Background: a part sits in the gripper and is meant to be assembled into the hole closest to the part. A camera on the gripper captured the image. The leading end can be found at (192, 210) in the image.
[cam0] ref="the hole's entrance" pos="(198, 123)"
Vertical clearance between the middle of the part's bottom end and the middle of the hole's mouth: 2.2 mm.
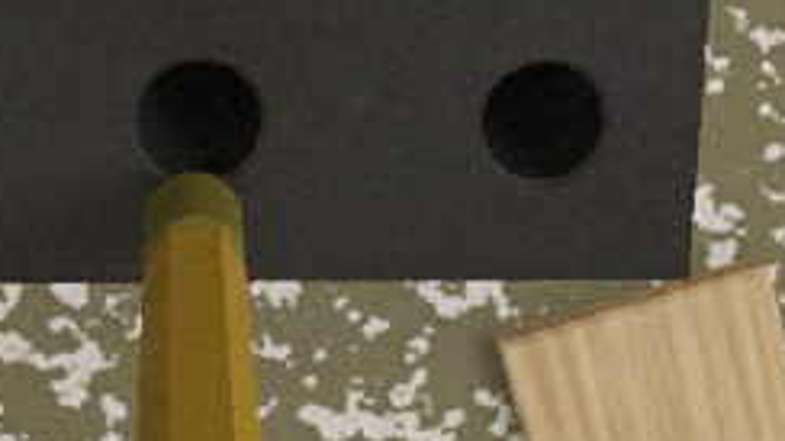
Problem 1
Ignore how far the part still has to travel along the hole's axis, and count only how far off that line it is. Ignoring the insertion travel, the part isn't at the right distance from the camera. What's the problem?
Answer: It's too far from the camera.
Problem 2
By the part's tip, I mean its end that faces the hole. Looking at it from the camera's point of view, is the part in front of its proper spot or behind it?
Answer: behind
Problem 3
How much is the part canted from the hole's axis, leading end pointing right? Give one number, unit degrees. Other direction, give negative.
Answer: -1
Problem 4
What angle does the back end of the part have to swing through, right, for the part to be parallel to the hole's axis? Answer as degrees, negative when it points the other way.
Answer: -1
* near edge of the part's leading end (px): (192, 178)
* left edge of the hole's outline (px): (135, 124)
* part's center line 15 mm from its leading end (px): (195, 309)
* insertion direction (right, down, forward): [-0.06, -0.19, 0.98]
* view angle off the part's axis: 26°
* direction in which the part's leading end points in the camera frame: [-0.07, -0.21, 0.98]
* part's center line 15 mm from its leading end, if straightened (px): (192, 305)
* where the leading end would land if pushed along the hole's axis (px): (192, 198)
